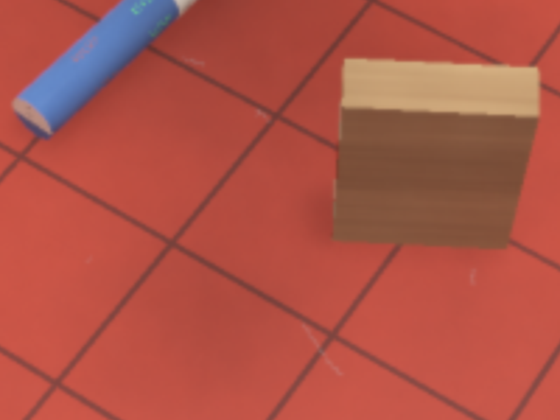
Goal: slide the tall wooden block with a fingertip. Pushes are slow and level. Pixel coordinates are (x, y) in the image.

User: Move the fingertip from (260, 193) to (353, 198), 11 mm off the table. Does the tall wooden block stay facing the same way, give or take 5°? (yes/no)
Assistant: yes
